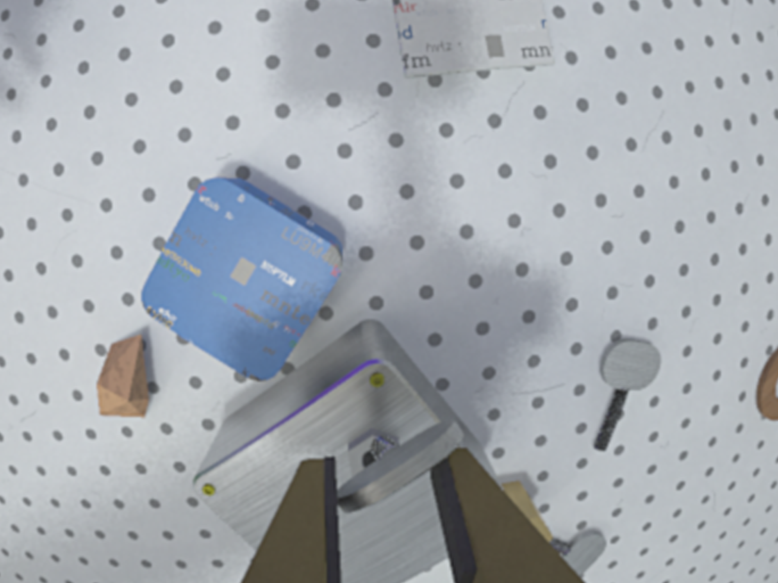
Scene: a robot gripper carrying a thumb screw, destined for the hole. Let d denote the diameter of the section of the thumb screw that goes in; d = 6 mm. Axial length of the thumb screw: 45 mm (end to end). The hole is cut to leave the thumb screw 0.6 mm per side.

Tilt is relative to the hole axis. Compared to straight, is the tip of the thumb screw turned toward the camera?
No
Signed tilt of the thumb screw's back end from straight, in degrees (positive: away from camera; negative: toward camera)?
-23°
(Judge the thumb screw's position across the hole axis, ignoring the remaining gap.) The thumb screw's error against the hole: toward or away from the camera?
Toward
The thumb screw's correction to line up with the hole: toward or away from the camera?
Away
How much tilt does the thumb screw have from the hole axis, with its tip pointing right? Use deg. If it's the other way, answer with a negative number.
-4
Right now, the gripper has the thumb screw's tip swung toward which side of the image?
Left
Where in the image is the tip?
[382, 446]
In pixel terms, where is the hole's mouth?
[375, 460]
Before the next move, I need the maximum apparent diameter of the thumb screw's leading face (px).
23
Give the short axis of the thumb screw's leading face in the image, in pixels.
22
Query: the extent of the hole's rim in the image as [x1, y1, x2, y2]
[361, 449, 389, 472]
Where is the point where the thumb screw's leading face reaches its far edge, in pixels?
[383, 457]
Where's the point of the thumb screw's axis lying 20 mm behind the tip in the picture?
[390, 456]
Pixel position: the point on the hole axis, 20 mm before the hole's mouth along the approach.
[379, 503]
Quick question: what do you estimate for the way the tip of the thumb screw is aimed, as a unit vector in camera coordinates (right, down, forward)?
[0.02, 0.35, 0.94]
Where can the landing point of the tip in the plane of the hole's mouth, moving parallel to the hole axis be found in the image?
[381, 438]
